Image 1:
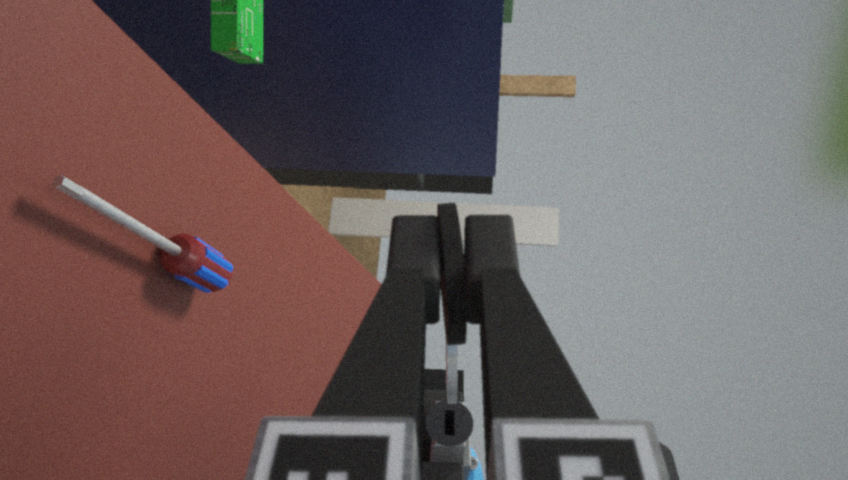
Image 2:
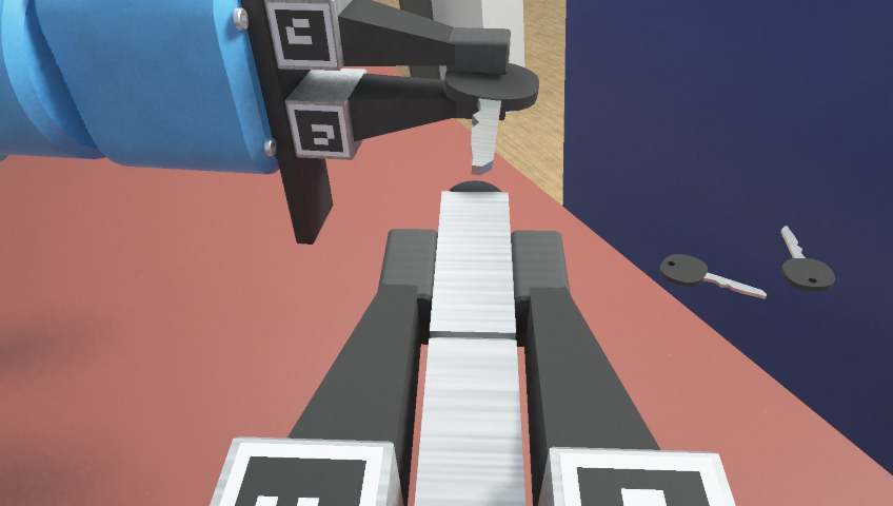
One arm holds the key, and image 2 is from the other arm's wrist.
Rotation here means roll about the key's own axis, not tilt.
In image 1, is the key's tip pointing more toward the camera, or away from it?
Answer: away
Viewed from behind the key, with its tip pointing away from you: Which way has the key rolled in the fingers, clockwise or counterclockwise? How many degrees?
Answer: counterclockwise, 5°
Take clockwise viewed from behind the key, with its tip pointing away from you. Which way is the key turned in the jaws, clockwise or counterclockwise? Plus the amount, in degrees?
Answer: counterclockwise, 5°
